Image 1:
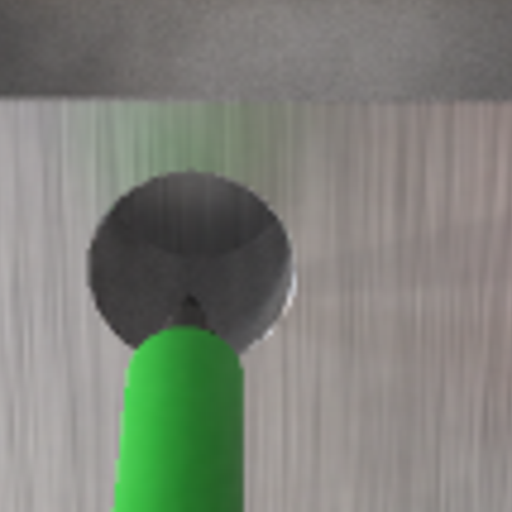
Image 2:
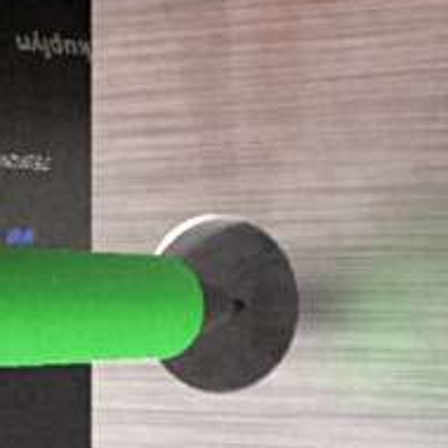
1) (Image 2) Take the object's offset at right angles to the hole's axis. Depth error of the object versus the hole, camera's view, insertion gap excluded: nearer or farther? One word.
nearer

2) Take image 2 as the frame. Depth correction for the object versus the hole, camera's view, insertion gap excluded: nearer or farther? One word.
farther
